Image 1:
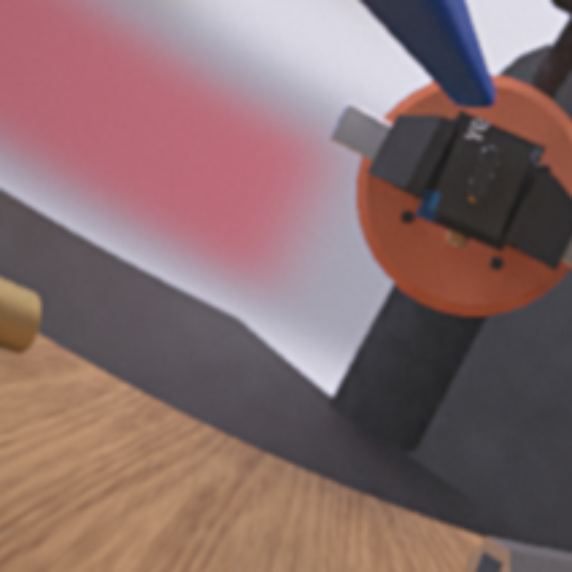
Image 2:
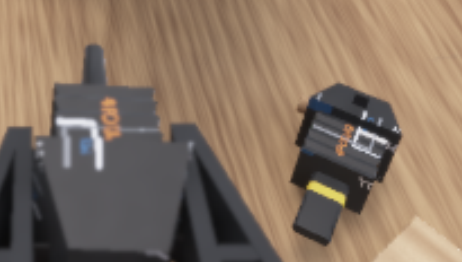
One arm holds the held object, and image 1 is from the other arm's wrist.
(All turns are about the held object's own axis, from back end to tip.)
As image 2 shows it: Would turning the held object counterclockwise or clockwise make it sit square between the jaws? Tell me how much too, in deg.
5 deg counterclockwise

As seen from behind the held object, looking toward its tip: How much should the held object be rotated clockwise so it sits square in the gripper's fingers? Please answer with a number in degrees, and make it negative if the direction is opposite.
-5
